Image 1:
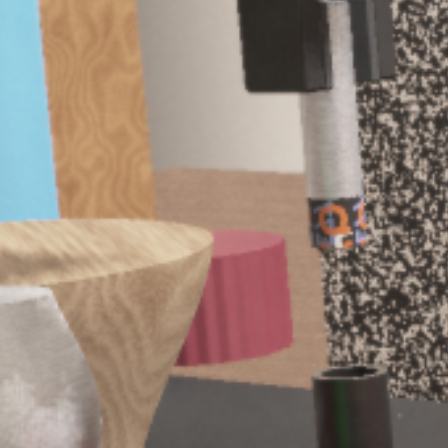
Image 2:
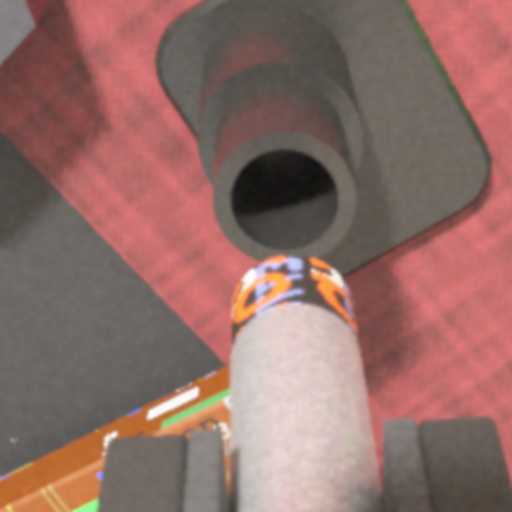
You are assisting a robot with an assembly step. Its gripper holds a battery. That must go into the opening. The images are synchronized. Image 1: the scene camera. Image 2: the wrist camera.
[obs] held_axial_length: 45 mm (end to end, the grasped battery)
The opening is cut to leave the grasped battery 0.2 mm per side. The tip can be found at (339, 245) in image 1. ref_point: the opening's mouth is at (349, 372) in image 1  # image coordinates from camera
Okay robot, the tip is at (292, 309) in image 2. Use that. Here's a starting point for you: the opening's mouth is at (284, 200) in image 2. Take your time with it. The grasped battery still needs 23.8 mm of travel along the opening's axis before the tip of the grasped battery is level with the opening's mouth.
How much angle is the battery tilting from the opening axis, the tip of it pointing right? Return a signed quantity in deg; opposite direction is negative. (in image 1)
0.0
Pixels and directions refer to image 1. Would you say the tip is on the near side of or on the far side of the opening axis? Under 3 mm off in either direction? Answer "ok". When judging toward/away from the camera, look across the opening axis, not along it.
ok
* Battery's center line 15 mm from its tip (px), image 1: (332, 164)
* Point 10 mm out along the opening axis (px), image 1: (345, 319)
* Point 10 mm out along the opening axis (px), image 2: (287, 241)
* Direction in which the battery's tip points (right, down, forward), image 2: [-0.10, -0.52, 0.85]
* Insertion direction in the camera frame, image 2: [-0.10, -0.52, 0.85]
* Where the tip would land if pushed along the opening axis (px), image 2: (284, 202)
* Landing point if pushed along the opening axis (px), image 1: (349, 372)
